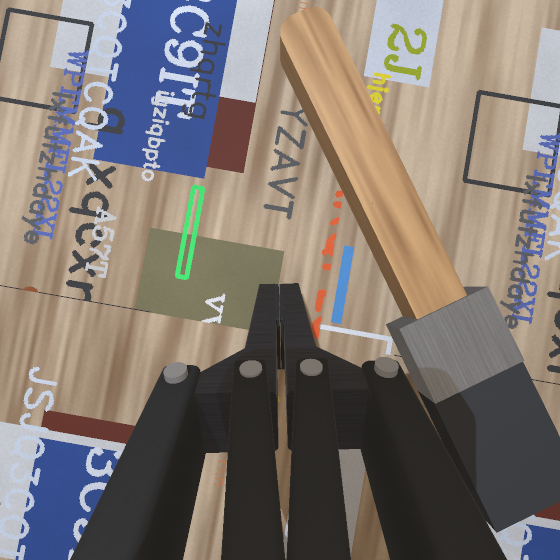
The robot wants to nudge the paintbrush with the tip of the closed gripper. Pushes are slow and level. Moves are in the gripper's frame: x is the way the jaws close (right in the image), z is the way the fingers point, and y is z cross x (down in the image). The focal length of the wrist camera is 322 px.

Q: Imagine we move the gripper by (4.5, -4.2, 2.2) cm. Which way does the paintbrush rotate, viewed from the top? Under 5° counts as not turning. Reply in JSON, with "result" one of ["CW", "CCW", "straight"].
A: {"result": "CW"}
